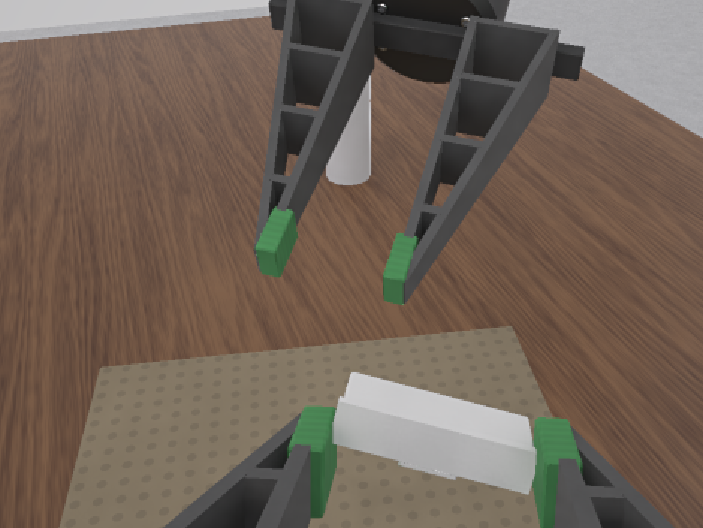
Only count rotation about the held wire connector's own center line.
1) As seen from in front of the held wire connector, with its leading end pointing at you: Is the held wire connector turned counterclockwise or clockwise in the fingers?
counterclockwise
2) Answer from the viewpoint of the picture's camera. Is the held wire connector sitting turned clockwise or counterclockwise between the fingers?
clockwise
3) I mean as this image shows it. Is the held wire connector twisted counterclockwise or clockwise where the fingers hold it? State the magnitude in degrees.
13° clockwise
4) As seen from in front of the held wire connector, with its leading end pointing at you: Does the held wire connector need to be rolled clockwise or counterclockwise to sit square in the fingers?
clockwise
